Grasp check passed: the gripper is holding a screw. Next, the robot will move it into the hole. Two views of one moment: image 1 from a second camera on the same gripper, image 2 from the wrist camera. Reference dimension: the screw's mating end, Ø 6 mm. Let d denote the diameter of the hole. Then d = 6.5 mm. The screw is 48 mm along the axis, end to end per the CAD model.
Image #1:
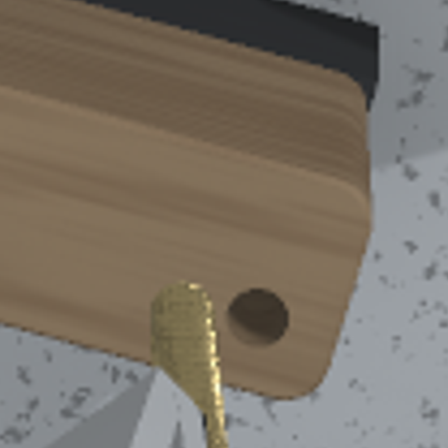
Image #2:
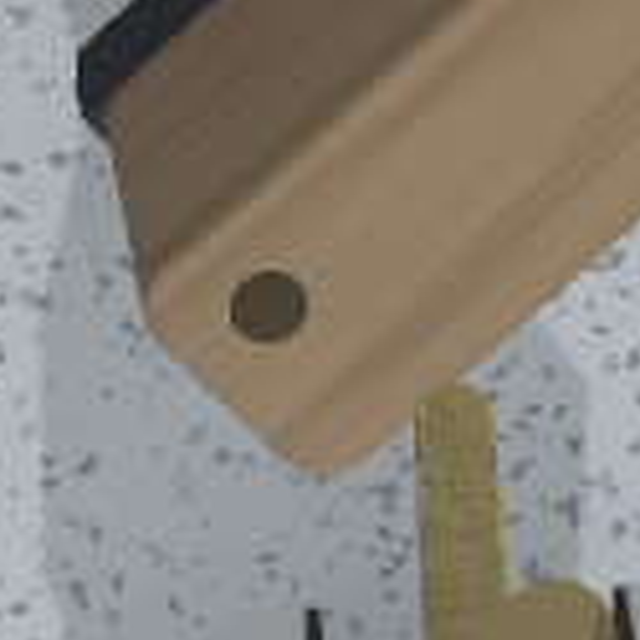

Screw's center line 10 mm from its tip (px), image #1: (185, 362)
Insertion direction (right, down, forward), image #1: [0.09, -0.29, 0.95]
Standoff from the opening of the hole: 21.8 mm
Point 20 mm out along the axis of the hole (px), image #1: (249, 394)
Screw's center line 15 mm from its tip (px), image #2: (460, 517)
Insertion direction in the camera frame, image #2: [-0.18, -0.38, 0.91]
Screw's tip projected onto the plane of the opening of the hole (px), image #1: (197, 233)
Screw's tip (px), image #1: (181, 308)
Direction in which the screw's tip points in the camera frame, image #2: [-0.02, -0.41, 0.91]
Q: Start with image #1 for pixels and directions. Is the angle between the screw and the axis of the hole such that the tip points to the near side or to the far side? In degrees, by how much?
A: 6° to the near side
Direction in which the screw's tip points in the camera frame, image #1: [-0.02, -0.41, 0.91]
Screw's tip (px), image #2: (453, 415)
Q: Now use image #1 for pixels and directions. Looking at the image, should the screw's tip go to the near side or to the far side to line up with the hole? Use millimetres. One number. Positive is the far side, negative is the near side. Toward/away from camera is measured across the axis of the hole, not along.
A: +8.2
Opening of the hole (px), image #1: (257, 318)
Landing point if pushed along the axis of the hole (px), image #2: (402, 297)
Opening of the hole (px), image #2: (269, 307)
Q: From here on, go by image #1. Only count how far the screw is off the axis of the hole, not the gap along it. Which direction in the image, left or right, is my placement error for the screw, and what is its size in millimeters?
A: Left, 7.5 mm
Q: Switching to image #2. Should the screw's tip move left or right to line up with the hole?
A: Left
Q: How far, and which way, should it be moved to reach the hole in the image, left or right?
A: 10.5 mm left
